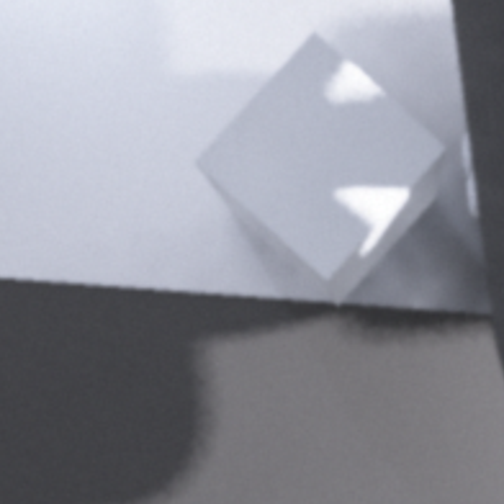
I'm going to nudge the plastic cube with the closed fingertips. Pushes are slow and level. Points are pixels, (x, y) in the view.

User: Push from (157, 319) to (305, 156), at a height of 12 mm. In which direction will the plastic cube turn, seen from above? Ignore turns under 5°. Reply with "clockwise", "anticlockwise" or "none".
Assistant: clockwise
